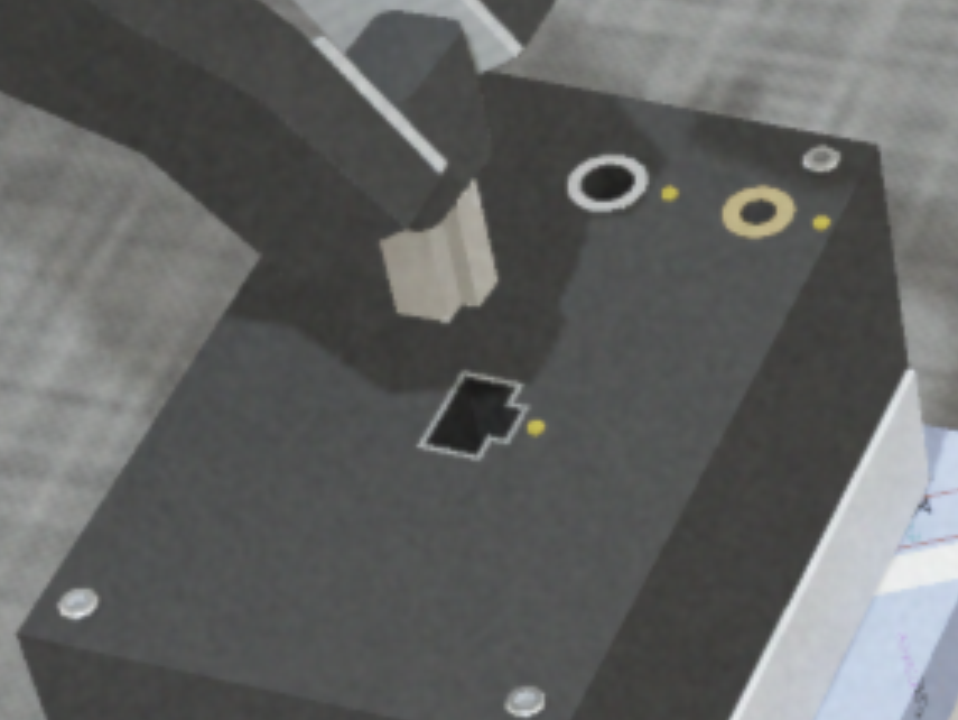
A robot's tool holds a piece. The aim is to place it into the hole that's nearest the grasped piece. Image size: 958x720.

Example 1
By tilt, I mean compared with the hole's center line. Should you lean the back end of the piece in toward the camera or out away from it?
toward
